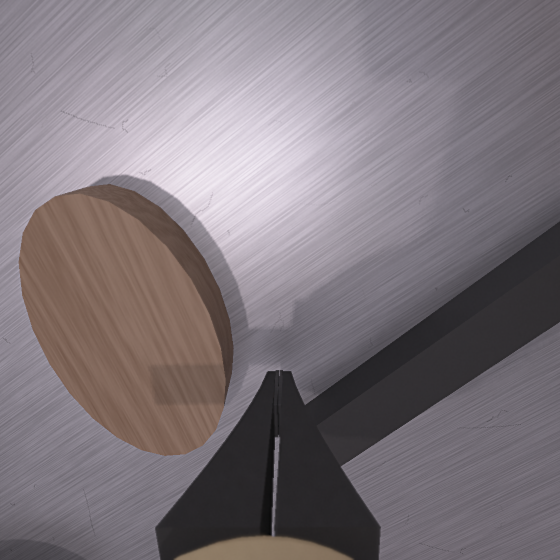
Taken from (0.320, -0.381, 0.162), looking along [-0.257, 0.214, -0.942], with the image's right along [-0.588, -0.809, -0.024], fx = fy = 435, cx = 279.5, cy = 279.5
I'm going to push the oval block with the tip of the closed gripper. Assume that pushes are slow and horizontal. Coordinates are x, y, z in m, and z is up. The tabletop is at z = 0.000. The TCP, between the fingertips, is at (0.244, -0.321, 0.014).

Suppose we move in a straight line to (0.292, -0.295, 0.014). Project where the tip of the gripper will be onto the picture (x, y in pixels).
(151, 330)

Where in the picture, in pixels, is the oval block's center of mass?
(138, 324)

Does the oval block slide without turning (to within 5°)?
Yes
